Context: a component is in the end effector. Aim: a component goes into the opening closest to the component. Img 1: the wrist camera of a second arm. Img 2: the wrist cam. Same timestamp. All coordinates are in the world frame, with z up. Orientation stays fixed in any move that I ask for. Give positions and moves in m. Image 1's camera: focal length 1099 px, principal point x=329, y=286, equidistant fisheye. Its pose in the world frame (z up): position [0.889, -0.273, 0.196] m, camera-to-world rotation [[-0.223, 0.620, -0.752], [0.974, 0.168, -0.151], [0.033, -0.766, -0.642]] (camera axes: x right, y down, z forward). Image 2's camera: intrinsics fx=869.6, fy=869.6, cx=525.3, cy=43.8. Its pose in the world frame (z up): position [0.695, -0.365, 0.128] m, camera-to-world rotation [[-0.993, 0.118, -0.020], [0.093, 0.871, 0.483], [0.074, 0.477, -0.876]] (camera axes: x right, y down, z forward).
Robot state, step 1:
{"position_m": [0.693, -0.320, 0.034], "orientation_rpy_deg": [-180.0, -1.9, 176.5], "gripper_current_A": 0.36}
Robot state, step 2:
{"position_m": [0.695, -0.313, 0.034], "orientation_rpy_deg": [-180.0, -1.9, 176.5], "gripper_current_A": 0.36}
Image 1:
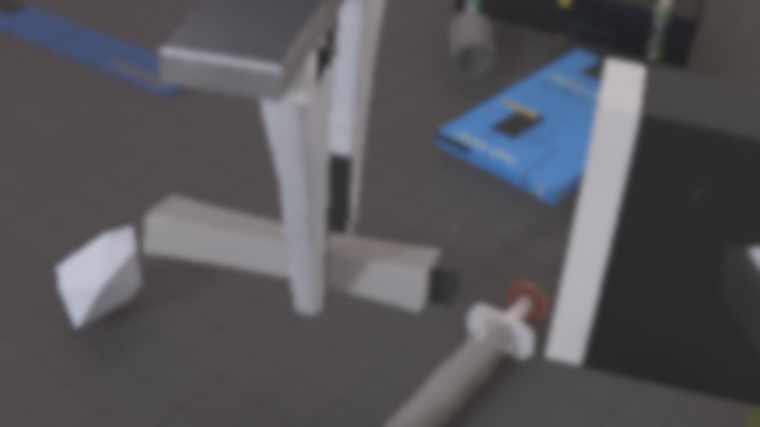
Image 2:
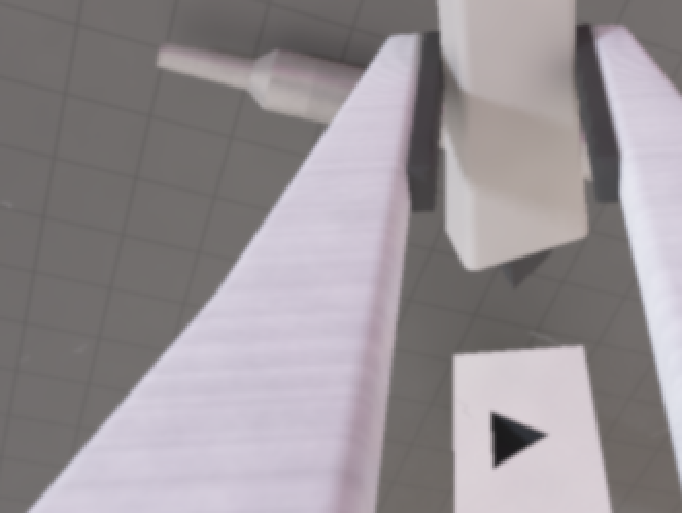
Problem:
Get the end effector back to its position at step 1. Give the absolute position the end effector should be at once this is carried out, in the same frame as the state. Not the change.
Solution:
[0.693, -0.320, 0.034]
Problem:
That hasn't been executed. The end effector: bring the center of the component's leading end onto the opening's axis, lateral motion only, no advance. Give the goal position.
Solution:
[0.697, -0.313, 0.043]
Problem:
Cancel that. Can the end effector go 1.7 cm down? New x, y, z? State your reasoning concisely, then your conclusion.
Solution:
Now at [0.695, -0.313, 0.034]
Move by [0.000, 0.000, -0.017]
x: 0.695 + 0.000 = 0.695
y: -0.313 + 0.000 = -0.313
z: 0.034 - 0.017 = 0.017
So: [0.695, -0.313, 0.017]
